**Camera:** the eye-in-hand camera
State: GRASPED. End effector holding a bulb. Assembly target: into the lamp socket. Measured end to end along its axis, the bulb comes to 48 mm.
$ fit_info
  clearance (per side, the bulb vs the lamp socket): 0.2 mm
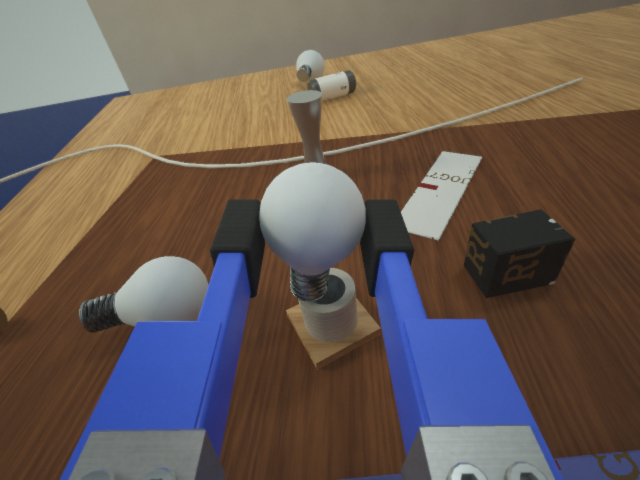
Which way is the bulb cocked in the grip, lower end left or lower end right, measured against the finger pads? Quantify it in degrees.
3° left
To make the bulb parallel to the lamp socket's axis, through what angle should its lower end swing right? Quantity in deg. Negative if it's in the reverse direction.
+11
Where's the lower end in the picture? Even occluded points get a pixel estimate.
[308, 288]
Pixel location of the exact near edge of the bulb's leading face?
[311, 302]
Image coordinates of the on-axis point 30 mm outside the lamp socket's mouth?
[314, 225]
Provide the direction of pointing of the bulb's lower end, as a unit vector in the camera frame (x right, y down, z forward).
[-0.06, 0.76, 0.65]
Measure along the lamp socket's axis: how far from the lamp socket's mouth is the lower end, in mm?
1.3 mm
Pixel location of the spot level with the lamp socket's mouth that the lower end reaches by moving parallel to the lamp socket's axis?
[309, 290]
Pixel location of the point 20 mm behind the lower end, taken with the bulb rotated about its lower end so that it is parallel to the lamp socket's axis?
[299, 247]
